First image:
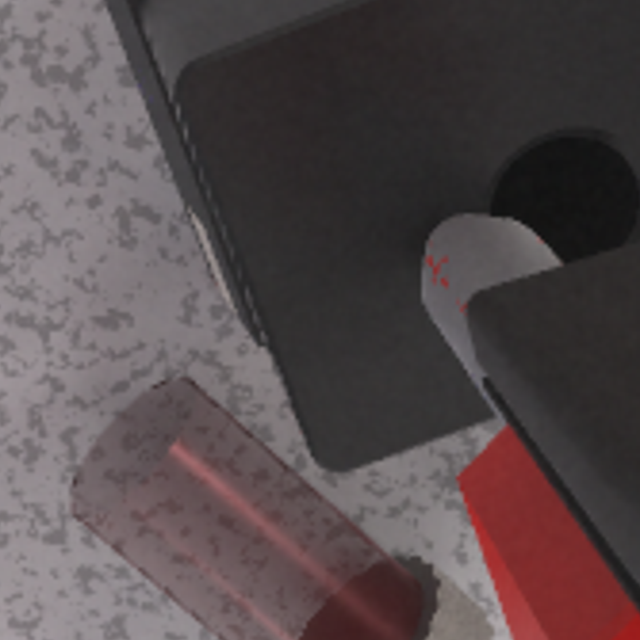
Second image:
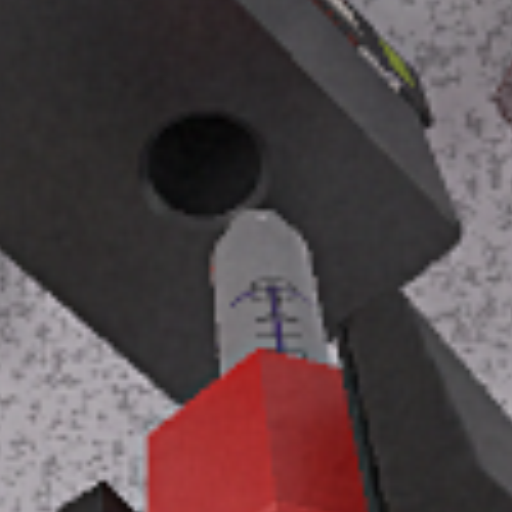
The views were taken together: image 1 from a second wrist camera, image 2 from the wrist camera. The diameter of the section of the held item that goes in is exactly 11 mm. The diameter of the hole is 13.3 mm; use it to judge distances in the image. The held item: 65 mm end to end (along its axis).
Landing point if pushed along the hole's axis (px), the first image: (460, 245)
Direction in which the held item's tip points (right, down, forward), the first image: [-0.04, -0.34, 0.94]
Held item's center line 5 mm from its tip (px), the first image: (480, 271)
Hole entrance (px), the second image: (204, 171)
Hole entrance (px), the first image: (569, 212)
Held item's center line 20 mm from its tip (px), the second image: (269, 324)
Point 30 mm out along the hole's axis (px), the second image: (212, 306)

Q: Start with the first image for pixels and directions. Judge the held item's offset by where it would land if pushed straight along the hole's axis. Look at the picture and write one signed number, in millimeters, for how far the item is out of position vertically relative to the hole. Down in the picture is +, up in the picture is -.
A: +2.9 mm

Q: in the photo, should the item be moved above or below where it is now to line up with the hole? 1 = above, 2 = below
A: 1
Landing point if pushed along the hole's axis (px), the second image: (256, 229)
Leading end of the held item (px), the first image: (464, 250)
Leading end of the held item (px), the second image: (257, 234)
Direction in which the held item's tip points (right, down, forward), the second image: [-0.01, -0.47, 0.88]
